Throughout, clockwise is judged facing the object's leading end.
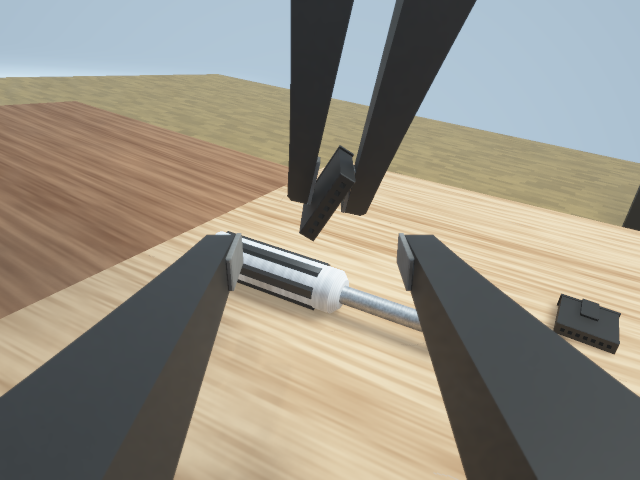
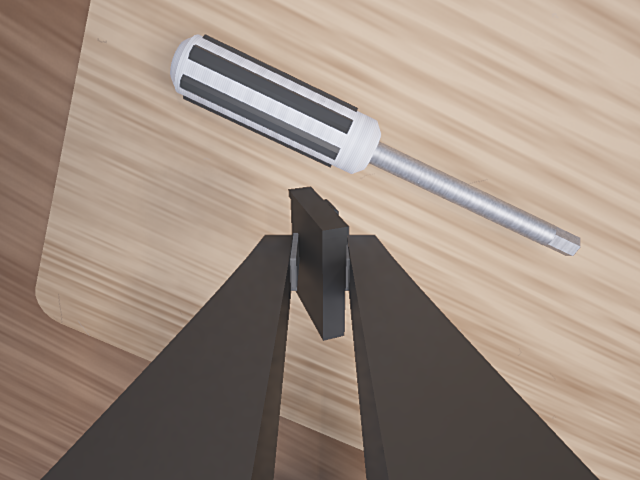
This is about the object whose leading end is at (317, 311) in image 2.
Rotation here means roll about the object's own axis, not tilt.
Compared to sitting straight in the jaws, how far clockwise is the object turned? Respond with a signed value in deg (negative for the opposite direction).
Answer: 19.6
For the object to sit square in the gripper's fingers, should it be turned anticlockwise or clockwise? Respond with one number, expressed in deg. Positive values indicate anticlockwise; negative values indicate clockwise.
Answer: 19.6
